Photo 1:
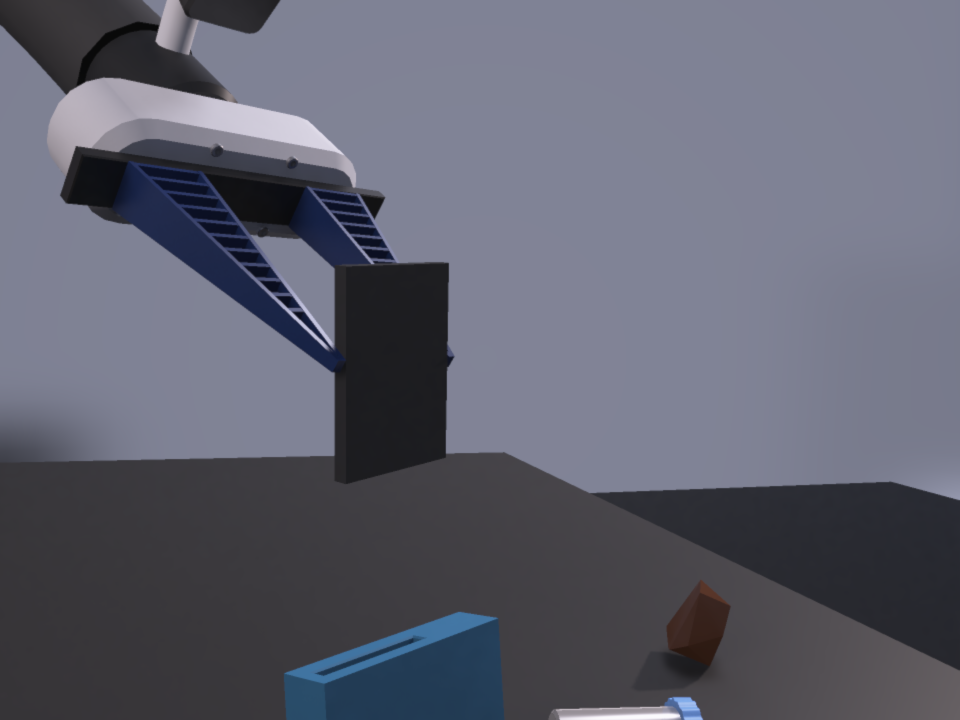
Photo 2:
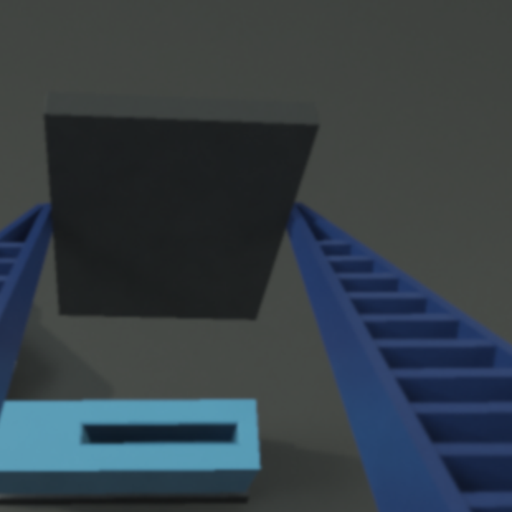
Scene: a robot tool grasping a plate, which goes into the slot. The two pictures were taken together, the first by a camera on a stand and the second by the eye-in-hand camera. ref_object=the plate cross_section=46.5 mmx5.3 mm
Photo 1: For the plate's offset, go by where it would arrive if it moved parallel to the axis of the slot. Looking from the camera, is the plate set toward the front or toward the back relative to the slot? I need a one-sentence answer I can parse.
It is set toward the front.
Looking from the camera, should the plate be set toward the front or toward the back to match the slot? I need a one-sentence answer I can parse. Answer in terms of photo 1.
It should be set toward the back.
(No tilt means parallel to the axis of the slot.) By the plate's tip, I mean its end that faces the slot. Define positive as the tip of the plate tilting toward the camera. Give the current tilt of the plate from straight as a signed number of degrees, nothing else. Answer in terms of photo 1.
-10
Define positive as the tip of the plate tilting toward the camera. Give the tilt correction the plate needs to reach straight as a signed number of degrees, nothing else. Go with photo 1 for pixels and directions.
10
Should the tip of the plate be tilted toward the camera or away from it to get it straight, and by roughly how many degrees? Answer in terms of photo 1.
Toward the camera, 10°
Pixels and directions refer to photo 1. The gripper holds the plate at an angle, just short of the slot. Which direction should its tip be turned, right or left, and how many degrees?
Right, 4 degrees
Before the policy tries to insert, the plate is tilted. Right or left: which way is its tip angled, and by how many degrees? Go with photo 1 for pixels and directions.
Left, 4 degrees
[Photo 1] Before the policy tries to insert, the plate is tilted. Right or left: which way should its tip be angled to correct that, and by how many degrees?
Right, 4 degrees
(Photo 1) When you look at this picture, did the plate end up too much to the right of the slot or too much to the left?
right
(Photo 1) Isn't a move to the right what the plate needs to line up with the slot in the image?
No
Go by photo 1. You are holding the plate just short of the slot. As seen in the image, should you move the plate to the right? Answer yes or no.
No
